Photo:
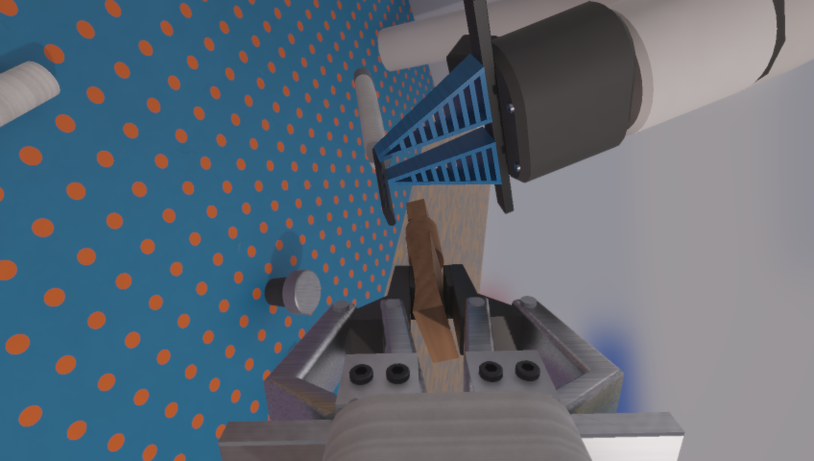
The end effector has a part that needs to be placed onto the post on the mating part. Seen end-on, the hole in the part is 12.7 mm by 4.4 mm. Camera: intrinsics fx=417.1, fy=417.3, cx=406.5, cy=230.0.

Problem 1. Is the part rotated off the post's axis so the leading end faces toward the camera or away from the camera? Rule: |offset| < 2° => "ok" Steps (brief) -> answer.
Leading end at (419, 214)
50 mm back along its center line: (432, 303)
If it were straight, that would be at (443, 307)
The difference has a component of 5.8 px toward the camera
At about 1.66 px/mm, that's 5.8 / 1.66 = 3.5 mm
Its tail end leans asin(3.5 / 50) = 4° that way, so its leading end points away from the camera
Final answer: away
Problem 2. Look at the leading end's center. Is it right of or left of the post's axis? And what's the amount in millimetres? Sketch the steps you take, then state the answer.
Leading end at (419, 214), post at (389, 216)
Gap along the axis ≈ 2.3 mm
Pushed straight on, it lands at (418, 211)
Its miss has a component of 29.5 px right
Scale that way ≈ 2.26 px/mm
Offset = 29.5 / 2.26 = 13.1 mm
Final answer: 13.1 mm right
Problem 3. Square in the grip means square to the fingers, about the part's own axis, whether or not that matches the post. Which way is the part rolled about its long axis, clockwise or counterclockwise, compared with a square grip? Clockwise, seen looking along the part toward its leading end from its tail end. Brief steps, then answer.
Across its leading end, its midline runs from (410, 216) to (428, 212)
Square in the fingers, that would run from (410, 215) to (428, 214)
So it's rolled about 13° counterclockwise
Final answer: counterclockwise
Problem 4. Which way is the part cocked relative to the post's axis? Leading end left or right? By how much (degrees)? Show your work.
Leading end at (419, 214)
50 mm back along its center line: (432, 303)
If it were straight, that would be at (443, 307)
The difference has a component of 10.2 px left
At about 2.85 px/mm, that's 10.2 / 2.85 = 3.6 mm
Its tail end leans asin(3.6 / 50) = 4° that way, so its leading end points right
Final answer: 4° right
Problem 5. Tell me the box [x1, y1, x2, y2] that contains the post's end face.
[382, 206, 395, 225]
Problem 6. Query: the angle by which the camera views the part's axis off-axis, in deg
39
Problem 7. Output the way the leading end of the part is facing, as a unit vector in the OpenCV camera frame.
[-0.07, -0.64, 0.76]
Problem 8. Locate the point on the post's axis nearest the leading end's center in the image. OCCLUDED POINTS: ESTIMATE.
(389, 220)
